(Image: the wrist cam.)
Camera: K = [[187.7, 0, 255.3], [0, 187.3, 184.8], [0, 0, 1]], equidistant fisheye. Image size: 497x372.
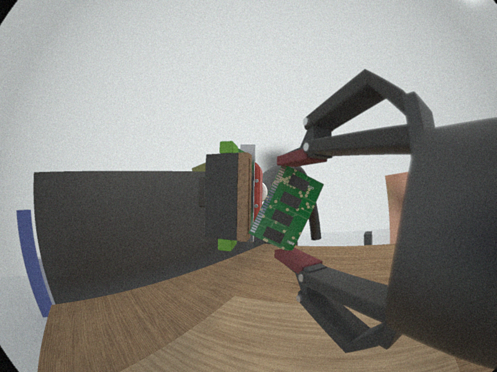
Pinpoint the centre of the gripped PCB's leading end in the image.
[265, 198]

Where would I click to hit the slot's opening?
[248, 197]

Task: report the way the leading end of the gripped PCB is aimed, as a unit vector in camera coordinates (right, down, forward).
[-0.90, -0.44, 0.05]

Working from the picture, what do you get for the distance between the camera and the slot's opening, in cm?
14.4 cm

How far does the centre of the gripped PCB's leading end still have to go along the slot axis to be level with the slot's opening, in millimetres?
14.0 mm

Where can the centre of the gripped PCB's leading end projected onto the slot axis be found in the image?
[266, 197]

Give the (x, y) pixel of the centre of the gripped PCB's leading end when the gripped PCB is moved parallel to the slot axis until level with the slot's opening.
[247, 197]

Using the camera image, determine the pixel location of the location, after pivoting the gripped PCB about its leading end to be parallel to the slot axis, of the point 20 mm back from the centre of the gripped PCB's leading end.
[293, 198]

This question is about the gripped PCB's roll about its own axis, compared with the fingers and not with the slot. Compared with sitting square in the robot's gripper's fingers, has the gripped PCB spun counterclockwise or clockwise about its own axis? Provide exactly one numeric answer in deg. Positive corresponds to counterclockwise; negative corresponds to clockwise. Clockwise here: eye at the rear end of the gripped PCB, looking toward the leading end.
-4

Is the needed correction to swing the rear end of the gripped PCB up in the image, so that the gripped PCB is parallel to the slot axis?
Yes

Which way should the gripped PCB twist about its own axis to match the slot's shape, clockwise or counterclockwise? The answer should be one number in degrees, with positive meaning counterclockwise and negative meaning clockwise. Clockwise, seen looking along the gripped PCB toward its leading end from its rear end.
6

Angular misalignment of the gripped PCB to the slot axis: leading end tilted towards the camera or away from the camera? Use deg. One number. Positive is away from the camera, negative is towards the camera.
-13

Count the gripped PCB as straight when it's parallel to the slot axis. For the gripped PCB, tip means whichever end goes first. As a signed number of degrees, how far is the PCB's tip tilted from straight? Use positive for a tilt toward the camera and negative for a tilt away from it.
+13°

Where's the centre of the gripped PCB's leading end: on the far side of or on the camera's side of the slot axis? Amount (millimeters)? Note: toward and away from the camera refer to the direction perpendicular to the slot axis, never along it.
Can't tell exactly from this view: probably between 7.0 mm to the camera's side and 5.0 mm to the far side. A closer look or another angle would help.
